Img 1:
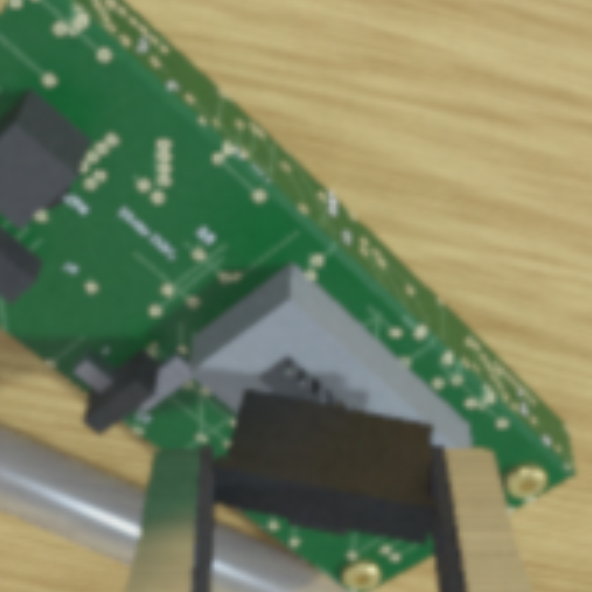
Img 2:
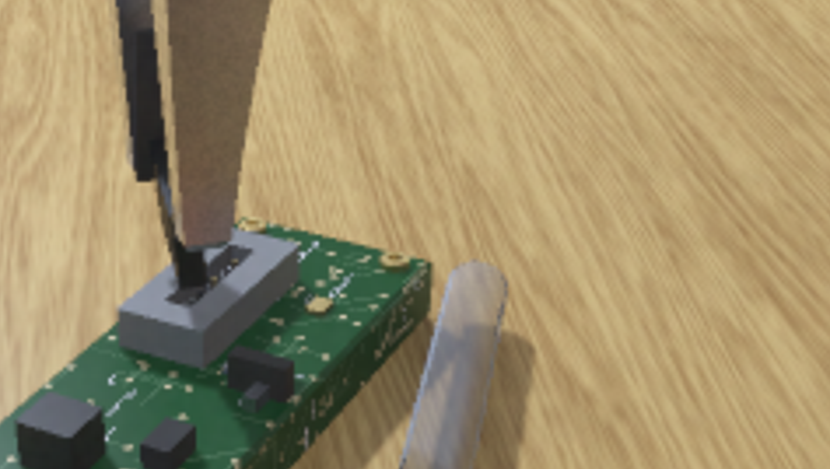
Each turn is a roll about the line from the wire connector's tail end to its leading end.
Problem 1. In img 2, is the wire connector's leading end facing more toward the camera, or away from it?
Away
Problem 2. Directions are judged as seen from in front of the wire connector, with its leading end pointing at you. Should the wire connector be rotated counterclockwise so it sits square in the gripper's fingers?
No
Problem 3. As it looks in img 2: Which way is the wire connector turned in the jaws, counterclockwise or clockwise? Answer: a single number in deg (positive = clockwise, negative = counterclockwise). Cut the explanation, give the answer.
8
